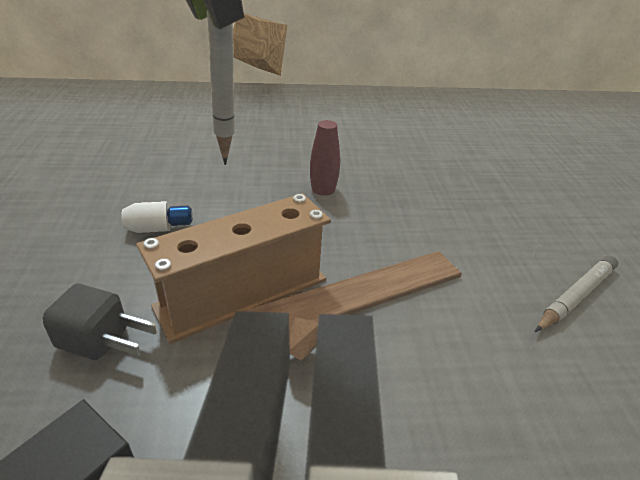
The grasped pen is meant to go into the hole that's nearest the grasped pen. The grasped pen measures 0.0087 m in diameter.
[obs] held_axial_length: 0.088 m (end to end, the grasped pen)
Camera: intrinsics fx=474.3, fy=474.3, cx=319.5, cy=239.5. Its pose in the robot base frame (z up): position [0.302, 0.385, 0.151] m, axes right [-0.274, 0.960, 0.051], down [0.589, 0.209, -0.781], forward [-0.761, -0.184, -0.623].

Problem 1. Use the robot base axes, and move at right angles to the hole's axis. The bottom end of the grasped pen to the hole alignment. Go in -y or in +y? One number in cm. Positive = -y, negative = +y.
-0.62

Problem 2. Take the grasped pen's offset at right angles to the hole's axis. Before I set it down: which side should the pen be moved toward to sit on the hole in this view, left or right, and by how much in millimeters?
Right, 5.2 millimeters

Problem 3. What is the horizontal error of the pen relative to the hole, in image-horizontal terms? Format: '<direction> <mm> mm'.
left 5.2 mm

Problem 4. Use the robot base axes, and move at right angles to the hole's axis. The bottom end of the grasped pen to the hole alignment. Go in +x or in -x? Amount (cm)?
+x, 0.08 cm

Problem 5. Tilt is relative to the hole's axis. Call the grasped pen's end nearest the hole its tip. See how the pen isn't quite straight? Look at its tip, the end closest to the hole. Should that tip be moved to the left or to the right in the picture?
Right

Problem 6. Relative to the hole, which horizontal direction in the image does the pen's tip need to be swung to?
Right

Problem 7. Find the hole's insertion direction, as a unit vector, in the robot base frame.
[0.00, 0.00, -1.00]

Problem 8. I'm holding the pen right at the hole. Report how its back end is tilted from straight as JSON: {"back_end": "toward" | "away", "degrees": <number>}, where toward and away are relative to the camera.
{"back_end": "toward", "degrees": 6}

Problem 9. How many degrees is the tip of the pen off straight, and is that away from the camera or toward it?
6°, away from the camera

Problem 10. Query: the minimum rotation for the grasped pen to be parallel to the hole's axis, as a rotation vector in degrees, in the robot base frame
[5, -5, 0]

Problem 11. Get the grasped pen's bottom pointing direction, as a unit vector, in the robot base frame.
[-0.08, -0.09, -0.99]

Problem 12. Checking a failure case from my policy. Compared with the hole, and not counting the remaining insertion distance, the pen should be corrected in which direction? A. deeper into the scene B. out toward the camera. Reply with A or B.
B

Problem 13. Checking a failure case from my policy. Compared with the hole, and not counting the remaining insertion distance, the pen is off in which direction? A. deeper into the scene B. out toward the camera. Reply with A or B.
A

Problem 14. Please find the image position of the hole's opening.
(241, 229)

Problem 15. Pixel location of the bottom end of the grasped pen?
(225, 164)

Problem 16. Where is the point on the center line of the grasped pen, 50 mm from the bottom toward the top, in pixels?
(221, 52)

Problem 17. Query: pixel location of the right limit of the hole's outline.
(251, 228)

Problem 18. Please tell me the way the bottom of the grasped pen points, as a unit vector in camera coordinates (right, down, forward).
[-0.11, 0.71, 0.70]

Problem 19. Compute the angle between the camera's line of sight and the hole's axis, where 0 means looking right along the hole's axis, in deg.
53 degrees

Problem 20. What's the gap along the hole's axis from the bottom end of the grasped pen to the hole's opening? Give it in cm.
3.37 cm

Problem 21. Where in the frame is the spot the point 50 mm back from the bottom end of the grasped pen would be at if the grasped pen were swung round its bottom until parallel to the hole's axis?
(215, 46)

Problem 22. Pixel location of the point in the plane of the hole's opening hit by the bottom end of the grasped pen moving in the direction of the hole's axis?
(230, 225)
